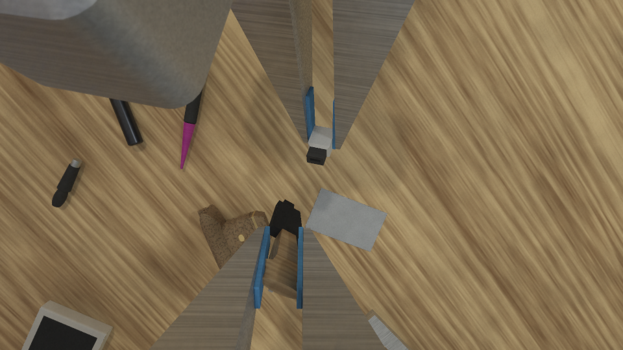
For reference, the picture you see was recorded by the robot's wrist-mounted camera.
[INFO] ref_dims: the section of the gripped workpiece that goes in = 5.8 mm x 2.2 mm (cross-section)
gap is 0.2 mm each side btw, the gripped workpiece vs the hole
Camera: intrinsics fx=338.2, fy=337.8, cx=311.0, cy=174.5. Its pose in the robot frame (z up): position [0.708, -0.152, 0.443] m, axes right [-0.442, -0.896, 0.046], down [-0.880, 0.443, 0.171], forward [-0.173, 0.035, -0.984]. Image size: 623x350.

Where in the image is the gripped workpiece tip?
(288, 203)

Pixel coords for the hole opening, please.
(314, 160)

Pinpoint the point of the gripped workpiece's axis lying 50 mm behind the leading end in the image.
(282, 264)

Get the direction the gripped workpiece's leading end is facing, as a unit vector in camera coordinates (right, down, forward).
[-0.02, -0.41, 0.91]

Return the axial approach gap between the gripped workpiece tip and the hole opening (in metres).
0.0293 m

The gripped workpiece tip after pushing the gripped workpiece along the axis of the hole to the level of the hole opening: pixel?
(304, 161)

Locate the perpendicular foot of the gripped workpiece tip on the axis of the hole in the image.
(299, 202)

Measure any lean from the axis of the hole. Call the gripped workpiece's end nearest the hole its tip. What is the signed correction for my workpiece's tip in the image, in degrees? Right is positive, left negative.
8°

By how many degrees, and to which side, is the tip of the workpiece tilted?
8° to the left

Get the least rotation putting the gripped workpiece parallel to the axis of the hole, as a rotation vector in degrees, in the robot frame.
[-28, -19, -4]

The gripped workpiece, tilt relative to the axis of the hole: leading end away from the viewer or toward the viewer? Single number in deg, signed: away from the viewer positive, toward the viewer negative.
33

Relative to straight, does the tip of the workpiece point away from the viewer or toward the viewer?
away

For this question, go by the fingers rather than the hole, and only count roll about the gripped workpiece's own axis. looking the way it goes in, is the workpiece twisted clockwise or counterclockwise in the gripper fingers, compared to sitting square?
clockwise

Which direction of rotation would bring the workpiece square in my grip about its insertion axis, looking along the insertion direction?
Counterclockwise

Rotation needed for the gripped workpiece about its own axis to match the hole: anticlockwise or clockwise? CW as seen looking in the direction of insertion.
Anticlockwise

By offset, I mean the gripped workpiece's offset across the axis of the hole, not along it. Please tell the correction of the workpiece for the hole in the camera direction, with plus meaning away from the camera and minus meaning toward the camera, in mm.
-4.5 mm

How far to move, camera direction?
4.5 mm toward the camera.

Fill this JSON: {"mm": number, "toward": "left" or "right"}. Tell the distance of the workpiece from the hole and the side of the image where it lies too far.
{"mm": 5.3, "toward": "left"}

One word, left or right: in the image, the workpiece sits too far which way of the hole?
left

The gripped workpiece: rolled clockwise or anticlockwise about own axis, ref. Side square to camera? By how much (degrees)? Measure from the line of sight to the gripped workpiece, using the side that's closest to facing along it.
Unclear from this view: probably between 41° clockwise and 2° clockwise. A closer look or another angle would help.
